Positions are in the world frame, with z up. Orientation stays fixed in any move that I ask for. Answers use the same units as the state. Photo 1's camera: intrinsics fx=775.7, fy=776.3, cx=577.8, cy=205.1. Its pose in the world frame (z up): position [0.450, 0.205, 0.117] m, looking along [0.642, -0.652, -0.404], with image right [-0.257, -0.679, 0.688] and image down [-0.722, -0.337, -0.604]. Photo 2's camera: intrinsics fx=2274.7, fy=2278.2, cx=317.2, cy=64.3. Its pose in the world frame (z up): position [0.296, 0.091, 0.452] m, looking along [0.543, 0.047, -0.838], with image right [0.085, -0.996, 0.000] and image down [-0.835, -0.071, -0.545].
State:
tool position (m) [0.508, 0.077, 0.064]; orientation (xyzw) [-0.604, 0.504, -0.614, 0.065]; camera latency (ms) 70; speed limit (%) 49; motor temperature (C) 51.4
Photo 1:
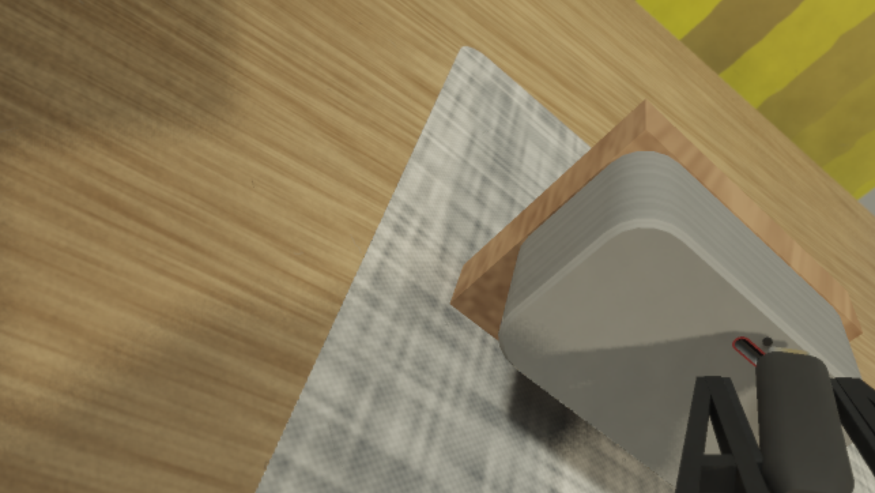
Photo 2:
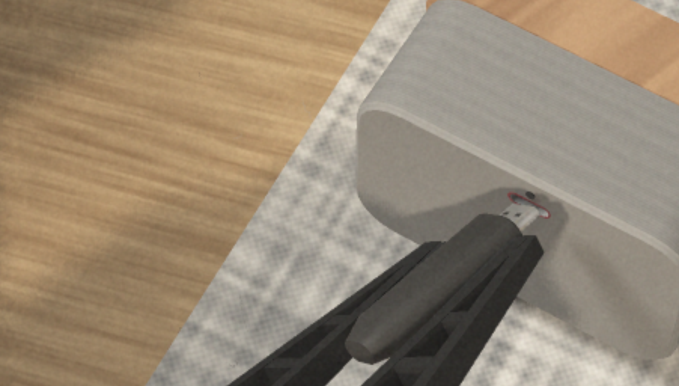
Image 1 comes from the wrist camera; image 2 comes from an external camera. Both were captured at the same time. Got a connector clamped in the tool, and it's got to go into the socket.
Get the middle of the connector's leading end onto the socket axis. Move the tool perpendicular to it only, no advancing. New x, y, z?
[0.509, 0.078, 0.057]
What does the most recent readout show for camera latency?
70 ms
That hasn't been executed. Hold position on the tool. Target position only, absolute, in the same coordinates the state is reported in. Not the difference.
[0.508, 0.077, 0.064]
